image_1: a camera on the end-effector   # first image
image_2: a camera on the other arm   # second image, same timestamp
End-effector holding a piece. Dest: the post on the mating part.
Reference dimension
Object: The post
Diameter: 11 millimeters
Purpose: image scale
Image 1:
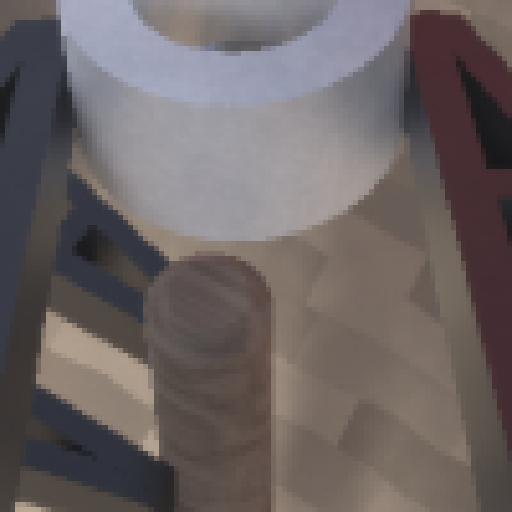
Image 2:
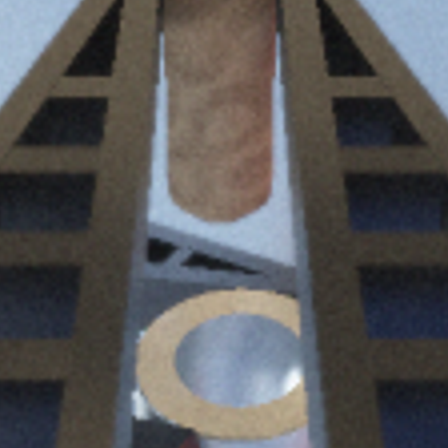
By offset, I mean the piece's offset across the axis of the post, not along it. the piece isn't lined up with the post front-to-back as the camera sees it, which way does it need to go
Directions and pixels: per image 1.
forward, toward the camera
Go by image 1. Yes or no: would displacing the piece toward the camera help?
Yes
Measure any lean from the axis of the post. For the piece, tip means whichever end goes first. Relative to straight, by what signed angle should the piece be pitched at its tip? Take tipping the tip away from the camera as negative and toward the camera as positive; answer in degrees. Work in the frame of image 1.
-2°
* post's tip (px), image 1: [208, 293]
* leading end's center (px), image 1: [240, 112]
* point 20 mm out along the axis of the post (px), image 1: [200, 142]
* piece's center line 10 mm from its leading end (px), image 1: [236, 16]
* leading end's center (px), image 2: [240, 357]
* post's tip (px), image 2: [220, 203]
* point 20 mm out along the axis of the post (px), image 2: [220, 353]
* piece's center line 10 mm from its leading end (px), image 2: [241, 427]
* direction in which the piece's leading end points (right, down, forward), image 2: [-0.03, -0.93, -0.36]
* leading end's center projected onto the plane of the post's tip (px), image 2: [241, 190]
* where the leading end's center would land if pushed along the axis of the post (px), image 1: [244, 284]
